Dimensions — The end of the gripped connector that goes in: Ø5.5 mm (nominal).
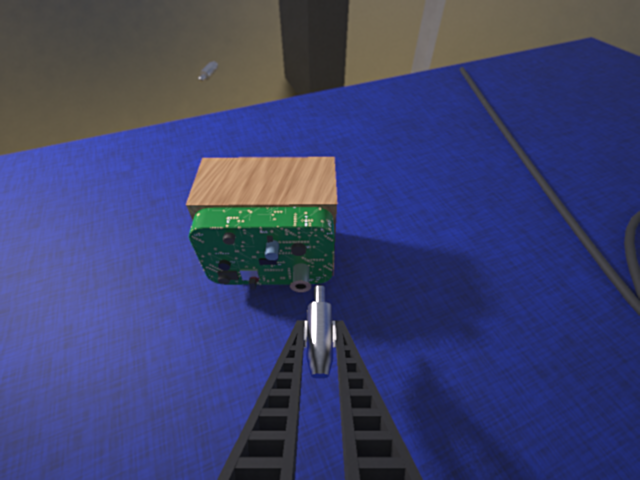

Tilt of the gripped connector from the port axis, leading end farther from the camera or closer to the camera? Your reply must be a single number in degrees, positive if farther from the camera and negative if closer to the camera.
-1.8
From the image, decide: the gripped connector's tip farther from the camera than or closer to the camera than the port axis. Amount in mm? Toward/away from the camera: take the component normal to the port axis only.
Closer, 12.3 mm
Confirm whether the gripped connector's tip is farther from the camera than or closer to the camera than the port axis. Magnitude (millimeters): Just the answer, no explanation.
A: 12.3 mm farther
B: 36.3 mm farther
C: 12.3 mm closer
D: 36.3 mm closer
C
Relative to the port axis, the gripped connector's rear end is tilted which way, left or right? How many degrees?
Left, 0.6 deg
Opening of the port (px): [300, 286]
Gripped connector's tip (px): [319, 287]
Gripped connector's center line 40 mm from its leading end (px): [319, 370]
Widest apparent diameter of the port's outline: 11 px
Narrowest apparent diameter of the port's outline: 6 px
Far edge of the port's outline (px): [300, 289]
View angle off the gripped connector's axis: 59.9 deg
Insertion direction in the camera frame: [-0.01, -0.77, 0.64]
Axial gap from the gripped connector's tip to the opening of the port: 8.1 mm
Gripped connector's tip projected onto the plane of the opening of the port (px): [319, 273]
